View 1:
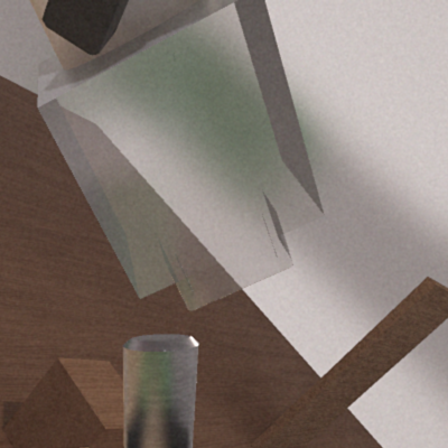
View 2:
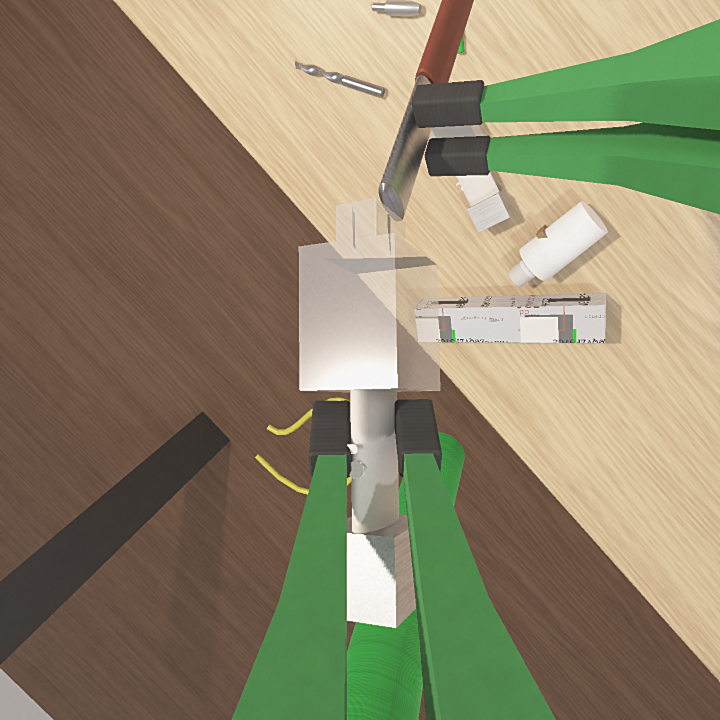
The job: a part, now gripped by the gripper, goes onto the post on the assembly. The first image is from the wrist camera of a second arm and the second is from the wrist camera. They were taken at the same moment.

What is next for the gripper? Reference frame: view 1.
Tilt the part's back end 23.3° right and 12.4° away from the camera, pivoting on its leading end. Move the part 13.7 mm left and 1.0 mm away from the camera. Then slide it straight on.
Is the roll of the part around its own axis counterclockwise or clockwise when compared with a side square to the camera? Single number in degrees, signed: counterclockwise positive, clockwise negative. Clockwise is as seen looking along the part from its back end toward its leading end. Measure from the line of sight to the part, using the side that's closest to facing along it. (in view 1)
1.2
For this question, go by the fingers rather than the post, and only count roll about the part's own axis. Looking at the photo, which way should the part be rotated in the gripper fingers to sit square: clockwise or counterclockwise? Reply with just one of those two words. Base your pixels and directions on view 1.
clockwise
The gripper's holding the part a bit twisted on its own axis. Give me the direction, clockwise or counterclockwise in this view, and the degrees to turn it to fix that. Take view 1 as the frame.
Clockwise, 24.8°
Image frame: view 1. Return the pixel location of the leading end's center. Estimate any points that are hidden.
[234, 275]
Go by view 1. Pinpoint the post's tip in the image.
[160, 337]
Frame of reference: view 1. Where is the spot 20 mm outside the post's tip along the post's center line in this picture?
[163, 243]
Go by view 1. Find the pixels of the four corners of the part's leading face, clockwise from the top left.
[179, 282], [278, 238], [295, 266], [189, 313]
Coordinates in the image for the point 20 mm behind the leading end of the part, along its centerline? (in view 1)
[197, 182]
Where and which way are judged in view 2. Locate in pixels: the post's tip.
[390, 207]
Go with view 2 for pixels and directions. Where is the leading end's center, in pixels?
[371, 213]
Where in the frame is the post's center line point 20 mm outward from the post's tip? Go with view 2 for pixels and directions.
[371, 262]
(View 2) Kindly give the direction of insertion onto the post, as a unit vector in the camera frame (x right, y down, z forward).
[0.27, -0.87, 0.41]
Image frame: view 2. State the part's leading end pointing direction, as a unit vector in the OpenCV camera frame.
[-0.01, -1.00, 0.08]
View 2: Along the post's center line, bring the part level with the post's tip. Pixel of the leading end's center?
[386, 171]
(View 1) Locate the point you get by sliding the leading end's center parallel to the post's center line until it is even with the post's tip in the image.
[228, 342]
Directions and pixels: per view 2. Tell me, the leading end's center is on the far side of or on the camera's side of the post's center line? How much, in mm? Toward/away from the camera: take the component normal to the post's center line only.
13.1 mm to the camera's side
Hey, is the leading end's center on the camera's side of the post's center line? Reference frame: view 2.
Yes
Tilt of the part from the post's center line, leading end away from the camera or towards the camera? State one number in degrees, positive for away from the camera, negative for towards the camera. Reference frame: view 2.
-18.2
